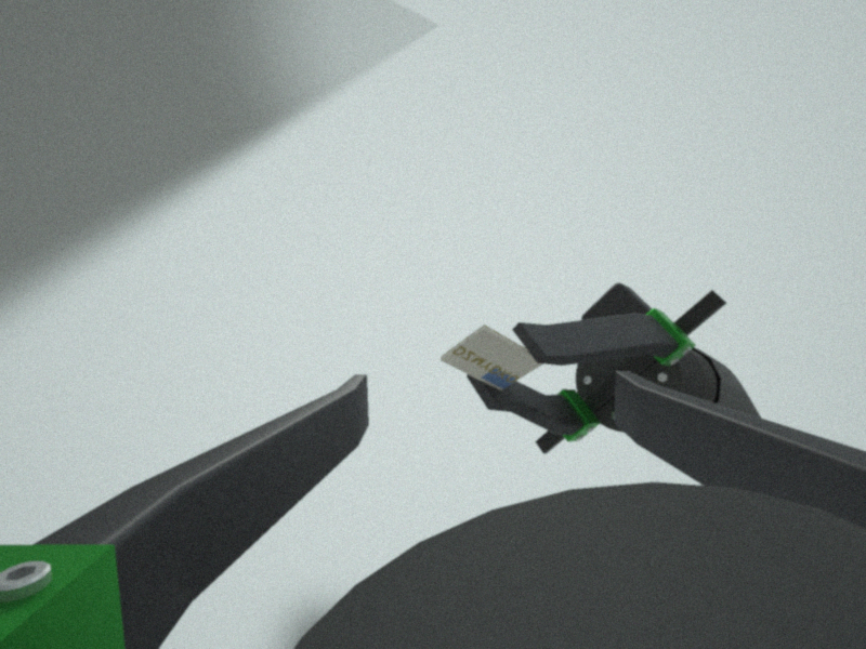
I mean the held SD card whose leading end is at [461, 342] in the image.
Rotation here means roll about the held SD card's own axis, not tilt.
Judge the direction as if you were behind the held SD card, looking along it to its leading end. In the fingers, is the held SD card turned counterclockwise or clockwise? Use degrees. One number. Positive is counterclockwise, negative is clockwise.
14

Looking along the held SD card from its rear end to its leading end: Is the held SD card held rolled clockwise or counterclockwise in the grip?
counterclockwise

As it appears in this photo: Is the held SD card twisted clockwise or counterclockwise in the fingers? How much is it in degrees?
clockwise, 14°

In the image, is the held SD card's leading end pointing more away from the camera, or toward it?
toward

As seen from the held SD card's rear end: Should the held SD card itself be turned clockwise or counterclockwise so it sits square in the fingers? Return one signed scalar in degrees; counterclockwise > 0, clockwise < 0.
-14
